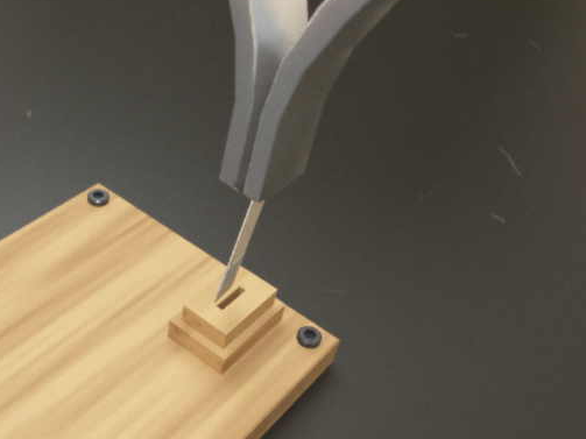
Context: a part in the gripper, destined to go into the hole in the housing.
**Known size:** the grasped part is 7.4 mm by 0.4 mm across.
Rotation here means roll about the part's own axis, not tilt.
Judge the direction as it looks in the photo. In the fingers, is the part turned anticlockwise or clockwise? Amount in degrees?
anticlockwise, 8°
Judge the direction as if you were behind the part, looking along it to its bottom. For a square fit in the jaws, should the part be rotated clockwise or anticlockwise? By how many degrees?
clockwise, 8°
